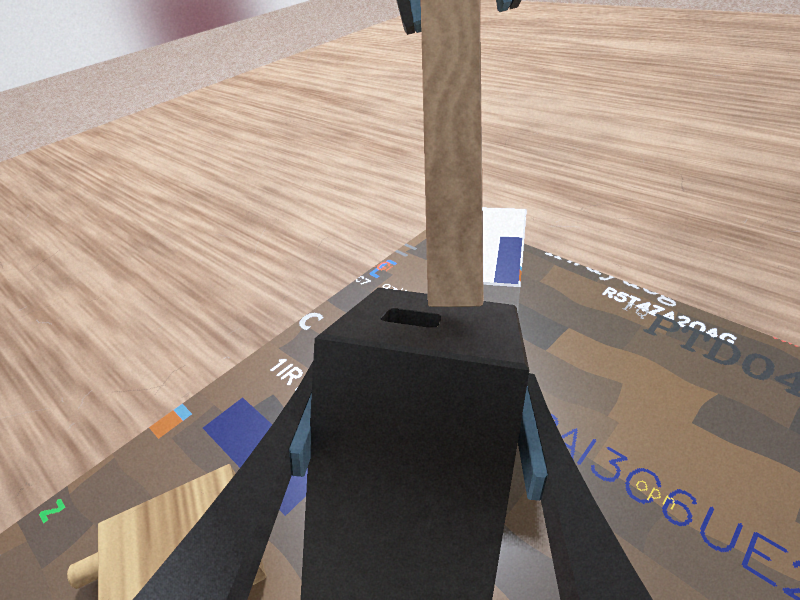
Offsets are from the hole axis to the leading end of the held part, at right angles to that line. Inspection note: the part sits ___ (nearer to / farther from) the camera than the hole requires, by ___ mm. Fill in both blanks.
Farther from, 2.2 mm

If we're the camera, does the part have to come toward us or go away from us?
toward us

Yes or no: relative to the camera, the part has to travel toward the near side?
Yes

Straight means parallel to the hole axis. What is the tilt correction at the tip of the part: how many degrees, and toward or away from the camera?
7° away from the camera

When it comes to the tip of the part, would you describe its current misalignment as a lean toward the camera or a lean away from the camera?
Toward

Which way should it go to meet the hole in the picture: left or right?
Left

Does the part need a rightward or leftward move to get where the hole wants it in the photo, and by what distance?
Leftward, 8.6 mm

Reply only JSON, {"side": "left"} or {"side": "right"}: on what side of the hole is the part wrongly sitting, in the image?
{"side": "right"}

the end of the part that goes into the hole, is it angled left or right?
right

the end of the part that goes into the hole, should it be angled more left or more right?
left
